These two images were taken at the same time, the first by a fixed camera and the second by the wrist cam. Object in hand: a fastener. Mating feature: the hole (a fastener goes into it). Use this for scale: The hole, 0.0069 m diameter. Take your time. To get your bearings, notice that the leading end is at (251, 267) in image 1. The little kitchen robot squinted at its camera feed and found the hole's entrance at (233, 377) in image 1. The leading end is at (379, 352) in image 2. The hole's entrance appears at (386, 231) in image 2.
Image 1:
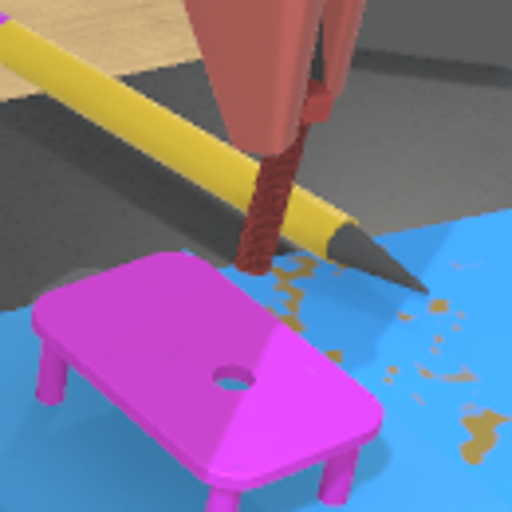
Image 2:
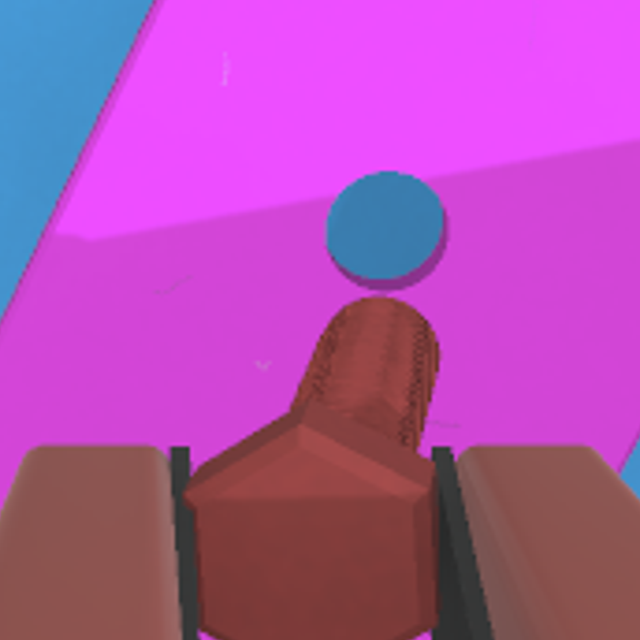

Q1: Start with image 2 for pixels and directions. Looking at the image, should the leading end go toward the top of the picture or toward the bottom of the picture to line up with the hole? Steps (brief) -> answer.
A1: Leading end at (379, 352), hole at (386, 231)
Gap along the axis ≈ 19.6 mm
Pushed straight in, it lands at (345, 256)
Its miss has a component of 24.6 px toward the bottom of the picture
Scale that way ≈ 17.44 px/mm
Offset = 24.6 / 17.44 = 1.4 mm
Answer: up
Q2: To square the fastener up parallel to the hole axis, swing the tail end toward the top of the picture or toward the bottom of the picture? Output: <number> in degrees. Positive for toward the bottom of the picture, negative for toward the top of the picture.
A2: 0
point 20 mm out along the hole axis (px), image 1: (253, 275)
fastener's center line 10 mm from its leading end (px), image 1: (267, 209)
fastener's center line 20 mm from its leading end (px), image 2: (336, 480)
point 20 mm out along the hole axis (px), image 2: (428, 327)
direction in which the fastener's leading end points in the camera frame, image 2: [0.19, -0.24, 0.95]
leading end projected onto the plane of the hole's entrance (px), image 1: (232, 367)
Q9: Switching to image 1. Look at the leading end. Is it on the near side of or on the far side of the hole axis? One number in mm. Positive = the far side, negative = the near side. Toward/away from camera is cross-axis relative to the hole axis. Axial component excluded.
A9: 2.6
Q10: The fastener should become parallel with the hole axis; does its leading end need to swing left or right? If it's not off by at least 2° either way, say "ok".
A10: right
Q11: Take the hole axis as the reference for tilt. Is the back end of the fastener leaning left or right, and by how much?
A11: Right, 4°
